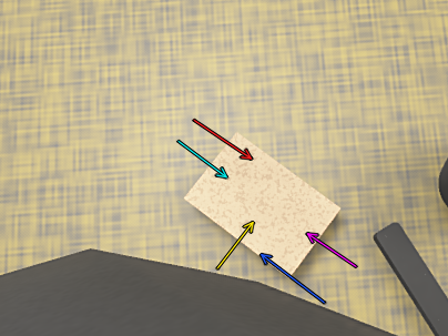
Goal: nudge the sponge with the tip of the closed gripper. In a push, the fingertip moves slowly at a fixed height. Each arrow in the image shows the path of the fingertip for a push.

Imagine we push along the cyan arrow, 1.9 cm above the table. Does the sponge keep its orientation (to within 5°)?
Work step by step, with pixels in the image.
The push goes from (178, 141) to (226, 177).
In the image, it goes mostly right.
The center of mass is at (263, 205).
The push's line passes through the center of mass.
Pushing right, through the center of mass, slides it with almost no turn.
Answer: Yes
